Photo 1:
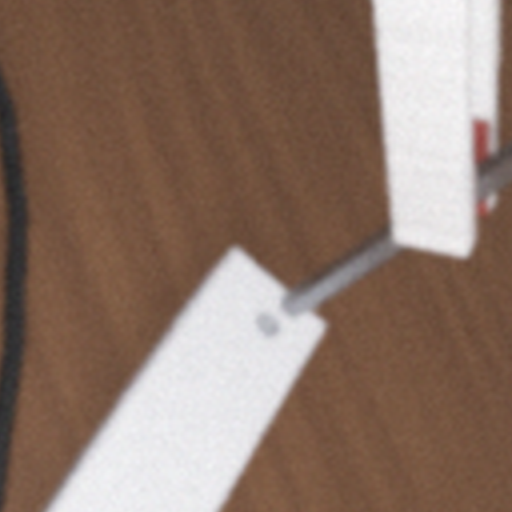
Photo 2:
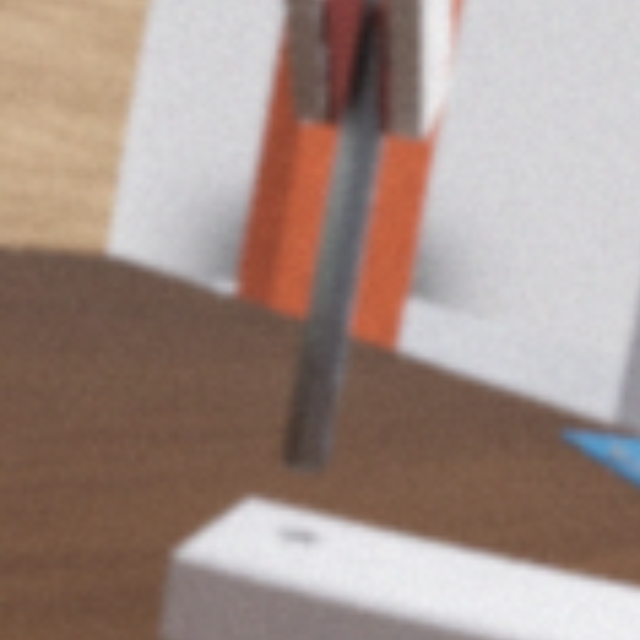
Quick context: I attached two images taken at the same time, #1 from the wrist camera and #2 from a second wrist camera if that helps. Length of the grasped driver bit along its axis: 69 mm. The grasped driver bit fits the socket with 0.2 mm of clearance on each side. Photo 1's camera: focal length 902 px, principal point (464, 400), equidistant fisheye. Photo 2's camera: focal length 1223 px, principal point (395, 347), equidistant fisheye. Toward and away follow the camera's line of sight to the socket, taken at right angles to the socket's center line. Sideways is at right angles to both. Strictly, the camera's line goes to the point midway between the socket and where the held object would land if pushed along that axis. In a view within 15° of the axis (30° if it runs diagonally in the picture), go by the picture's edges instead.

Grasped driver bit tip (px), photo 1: (290, 307)
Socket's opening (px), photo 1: (268, 325)
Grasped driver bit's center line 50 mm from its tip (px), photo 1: (495, 173)
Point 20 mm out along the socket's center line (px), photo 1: (328, 279)
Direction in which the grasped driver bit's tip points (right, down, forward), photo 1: [-0.67, 0.28, 0.69]
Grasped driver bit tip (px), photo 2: (303, 467)
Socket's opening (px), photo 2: (296, 535)
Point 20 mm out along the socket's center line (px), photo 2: (329, 350)
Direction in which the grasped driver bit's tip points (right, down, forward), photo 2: [-0.18, 0.98, 0.11]
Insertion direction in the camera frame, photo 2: [-0.18, 0.97, 0.14]
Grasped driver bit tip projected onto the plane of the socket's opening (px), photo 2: (291, 534)
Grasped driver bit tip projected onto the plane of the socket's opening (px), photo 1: (269, 323)
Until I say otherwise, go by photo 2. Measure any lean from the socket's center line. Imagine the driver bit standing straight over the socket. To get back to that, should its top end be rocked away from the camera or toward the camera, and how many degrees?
Toward the camera, 2 degrees.
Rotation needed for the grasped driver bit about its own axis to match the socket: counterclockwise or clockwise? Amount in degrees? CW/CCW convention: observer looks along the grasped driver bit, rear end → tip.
Hard to tell from this view: somewhere between 19° clockwise and 16° counterclockwise. I'd look again from closer, or from another side.
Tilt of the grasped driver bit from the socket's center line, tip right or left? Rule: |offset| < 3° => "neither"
neither
